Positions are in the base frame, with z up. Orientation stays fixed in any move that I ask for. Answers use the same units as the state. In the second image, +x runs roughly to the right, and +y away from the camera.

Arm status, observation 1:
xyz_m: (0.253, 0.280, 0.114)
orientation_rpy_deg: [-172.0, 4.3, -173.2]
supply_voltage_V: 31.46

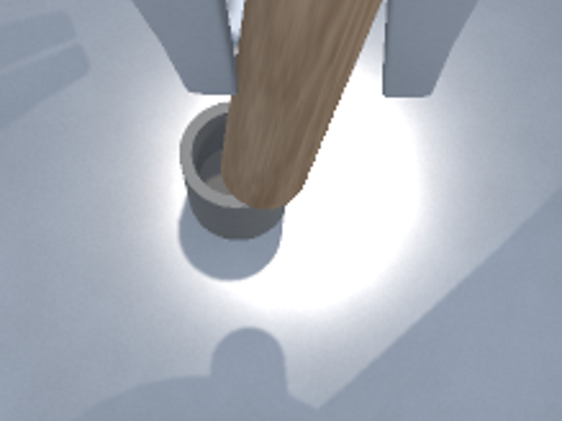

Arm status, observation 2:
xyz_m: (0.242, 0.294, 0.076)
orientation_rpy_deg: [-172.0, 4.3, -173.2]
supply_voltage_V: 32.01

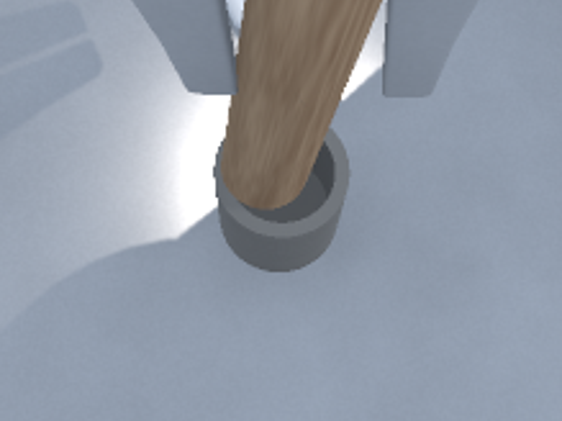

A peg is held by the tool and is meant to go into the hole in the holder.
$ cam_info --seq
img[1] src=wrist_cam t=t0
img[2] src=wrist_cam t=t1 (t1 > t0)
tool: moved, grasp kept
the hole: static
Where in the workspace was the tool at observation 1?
(0.253, 0.280, 0.114)
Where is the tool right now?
(0.242, 0.294, 0.076)
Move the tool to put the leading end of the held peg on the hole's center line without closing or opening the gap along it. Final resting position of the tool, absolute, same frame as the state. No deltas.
(0.245, 0.294, 0.076)
